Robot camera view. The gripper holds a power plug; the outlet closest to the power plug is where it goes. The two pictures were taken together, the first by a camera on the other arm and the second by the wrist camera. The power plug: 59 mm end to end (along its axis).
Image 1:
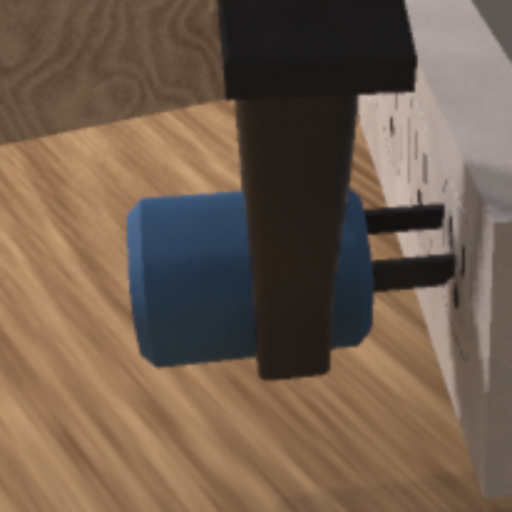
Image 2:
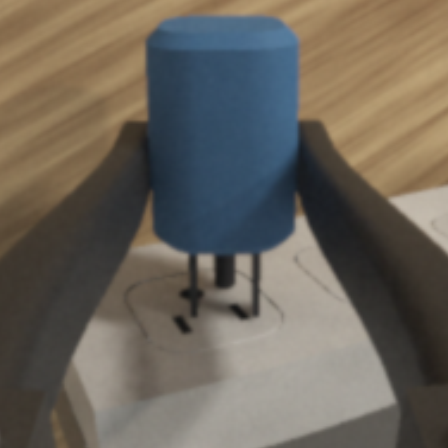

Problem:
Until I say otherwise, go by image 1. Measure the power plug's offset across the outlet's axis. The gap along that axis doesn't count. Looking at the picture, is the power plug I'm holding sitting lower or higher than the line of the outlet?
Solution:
higher
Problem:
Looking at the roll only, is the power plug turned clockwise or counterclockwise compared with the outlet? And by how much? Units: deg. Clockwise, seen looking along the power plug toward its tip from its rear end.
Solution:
clockwise, 23 deg
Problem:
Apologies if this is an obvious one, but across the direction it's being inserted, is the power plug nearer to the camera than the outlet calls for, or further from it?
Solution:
further
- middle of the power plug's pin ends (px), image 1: [447, 256]
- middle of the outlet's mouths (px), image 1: [456, 269]
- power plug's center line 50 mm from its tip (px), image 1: [186, 280]
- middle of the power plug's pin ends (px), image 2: [225, 298]
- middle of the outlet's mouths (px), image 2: [201, 306]
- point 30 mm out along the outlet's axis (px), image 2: [198, 176]
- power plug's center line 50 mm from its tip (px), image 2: [222, 70]
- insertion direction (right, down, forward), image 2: [0.00, 0.96, 0.29]
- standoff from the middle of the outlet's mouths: 0.7 mm
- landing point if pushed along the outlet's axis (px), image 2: [225, 301]
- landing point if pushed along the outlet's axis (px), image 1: [451, 256]
